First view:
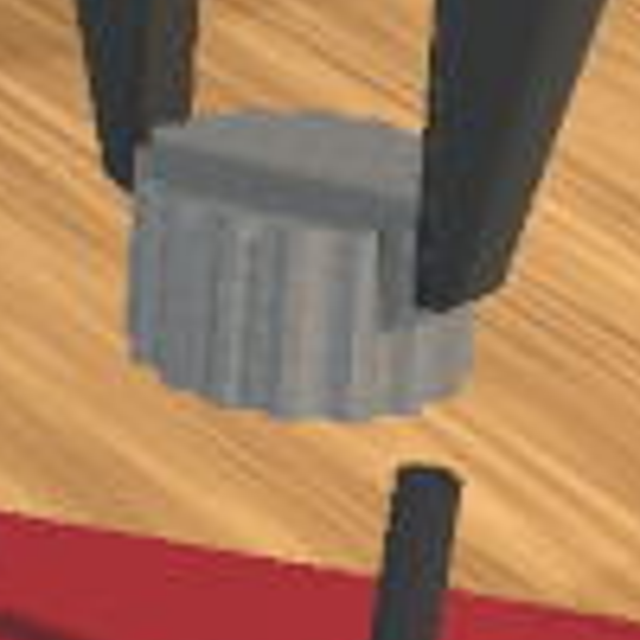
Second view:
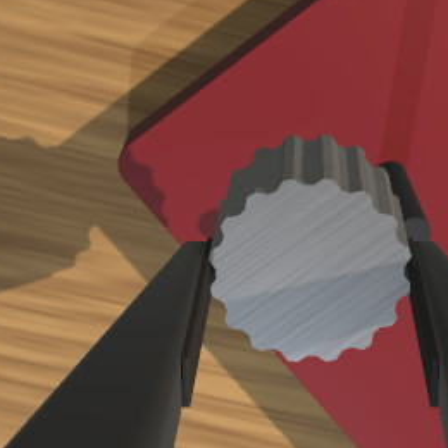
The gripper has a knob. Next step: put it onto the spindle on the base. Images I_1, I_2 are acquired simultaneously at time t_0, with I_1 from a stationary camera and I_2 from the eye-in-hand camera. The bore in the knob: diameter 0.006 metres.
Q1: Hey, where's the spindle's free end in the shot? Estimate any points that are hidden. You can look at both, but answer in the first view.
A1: (429,477)

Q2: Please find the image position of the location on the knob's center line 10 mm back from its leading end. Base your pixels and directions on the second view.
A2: (310,248)

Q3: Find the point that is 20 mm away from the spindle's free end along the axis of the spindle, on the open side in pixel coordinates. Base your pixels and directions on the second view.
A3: (437,290)

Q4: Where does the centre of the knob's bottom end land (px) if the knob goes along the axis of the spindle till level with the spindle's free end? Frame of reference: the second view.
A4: (309,211)

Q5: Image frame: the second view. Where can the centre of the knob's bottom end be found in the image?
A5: (310,219)

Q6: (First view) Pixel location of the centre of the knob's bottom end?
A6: (297,352)

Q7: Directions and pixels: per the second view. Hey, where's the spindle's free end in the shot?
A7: (414,233)

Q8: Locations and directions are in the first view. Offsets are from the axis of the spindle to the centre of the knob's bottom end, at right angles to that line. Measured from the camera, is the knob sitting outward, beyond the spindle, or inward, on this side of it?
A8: Outward

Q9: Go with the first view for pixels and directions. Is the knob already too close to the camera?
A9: No

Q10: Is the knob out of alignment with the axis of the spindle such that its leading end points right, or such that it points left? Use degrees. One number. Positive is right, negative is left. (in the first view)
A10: 4

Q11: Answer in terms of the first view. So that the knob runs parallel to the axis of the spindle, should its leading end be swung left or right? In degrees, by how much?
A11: 4 degrees left

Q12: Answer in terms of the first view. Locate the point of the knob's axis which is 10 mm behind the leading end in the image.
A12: (304,246)

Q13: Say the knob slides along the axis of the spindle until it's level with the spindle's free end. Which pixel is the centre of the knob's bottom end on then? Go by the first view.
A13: (292,384)

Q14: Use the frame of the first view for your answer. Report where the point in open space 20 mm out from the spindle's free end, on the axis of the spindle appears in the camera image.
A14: (463,260)

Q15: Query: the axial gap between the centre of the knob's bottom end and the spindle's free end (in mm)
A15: 3.1
